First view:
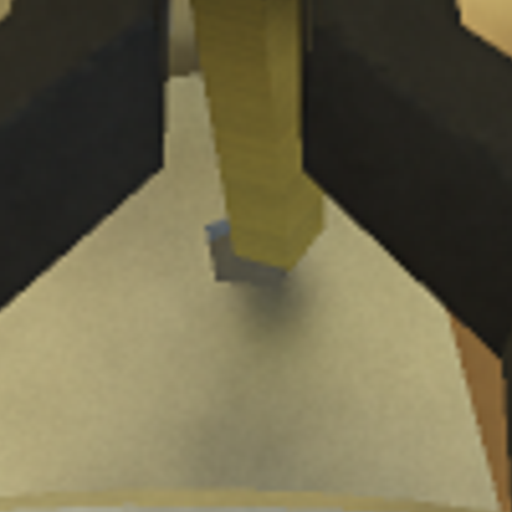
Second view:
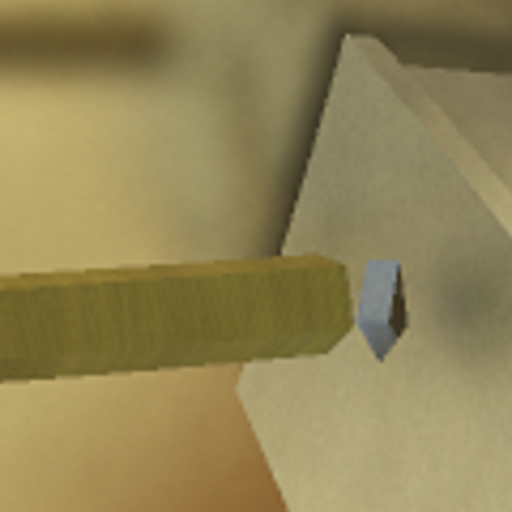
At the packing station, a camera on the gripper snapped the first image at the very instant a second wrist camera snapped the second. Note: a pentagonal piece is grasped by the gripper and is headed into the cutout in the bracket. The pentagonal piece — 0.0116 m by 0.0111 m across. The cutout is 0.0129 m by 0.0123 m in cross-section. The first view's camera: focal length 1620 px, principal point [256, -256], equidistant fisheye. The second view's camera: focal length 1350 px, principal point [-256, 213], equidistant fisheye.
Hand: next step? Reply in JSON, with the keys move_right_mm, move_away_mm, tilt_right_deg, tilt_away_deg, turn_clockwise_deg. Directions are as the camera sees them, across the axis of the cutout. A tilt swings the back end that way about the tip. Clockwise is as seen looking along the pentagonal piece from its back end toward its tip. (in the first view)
{"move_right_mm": -2.8, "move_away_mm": 1.9, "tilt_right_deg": 3, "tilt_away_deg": 3, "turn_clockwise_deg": -11}
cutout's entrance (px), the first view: [252, 246]
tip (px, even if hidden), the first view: [275, 230]
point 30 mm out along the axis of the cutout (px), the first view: [253, 125]
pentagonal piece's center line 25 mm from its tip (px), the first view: [264, 136]
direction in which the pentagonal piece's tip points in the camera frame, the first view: [0.06, 0.66, 0.75]
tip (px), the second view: [333, 301]
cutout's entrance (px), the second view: [381, 306]
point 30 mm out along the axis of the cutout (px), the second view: [150, 303]
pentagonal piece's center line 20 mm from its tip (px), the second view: [174, 314]
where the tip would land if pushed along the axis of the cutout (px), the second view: [395, 302]
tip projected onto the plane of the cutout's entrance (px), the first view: [274, 260]
